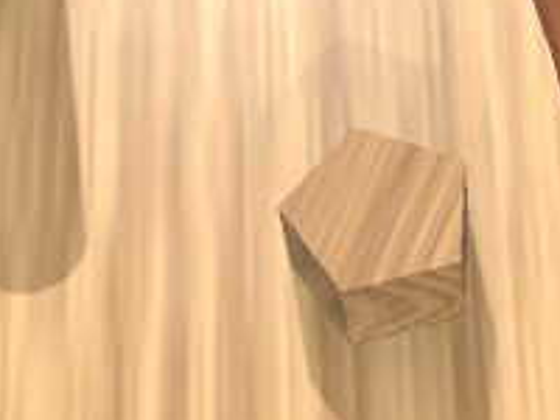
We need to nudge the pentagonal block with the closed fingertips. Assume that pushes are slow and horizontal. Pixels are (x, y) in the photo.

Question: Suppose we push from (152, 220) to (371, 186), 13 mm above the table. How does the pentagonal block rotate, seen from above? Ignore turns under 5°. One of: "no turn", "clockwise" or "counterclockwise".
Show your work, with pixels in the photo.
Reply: In the photo, it goes mostly right.
The center of mass is at (383, 238). Projected to the push's height, it's at (383, 233).
The push's line passes above the center of mass.
Pushing right, above the center of mass, turns it clockwise.
Answer: clockwise
